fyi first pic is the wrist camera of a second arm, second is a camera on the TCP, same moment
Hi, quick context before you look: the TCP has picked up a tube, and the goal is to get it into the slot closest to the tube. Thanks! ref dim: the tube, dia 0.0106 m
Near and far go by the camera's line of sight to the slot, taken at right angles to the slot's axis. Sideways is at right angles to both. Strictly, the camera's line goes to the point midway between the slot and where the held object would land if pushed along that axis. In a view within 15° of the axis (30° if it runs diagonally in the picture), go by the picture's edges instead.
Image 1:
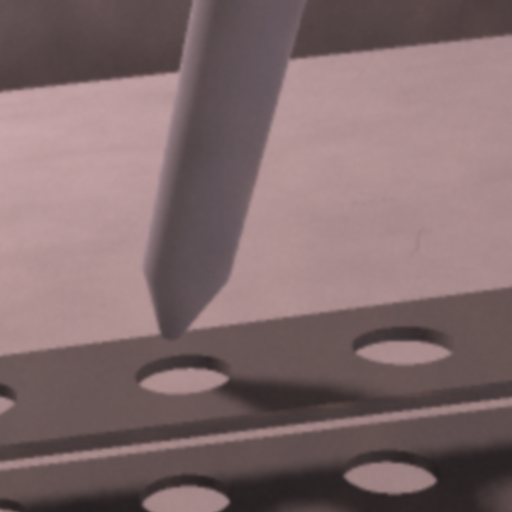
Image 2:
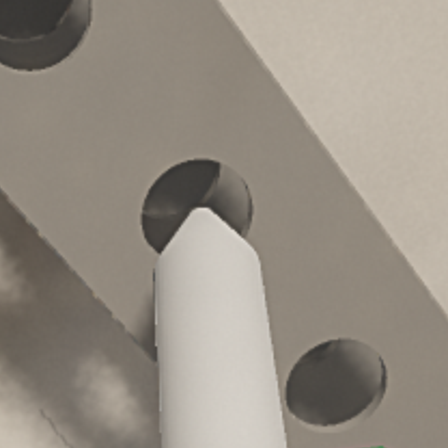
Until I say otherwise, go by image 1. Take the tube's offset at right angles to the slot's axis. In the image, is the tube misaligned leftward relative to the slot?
Yes
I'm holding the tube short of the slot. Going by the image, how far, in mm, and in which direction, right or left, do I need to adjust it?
2 mm, right
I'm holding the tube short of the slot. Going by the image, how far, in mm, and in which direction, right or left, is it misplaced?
2 mm, left
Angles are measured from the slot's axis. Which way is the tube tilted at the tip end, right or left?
Left
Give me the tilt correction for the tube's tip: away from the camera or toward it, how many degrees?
Toward the camera, 14°
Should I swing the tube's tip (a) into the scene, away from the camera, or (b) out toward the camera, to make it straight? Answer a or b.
b
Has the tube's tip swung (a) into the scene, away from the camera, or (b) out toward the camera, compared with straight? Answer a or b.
a
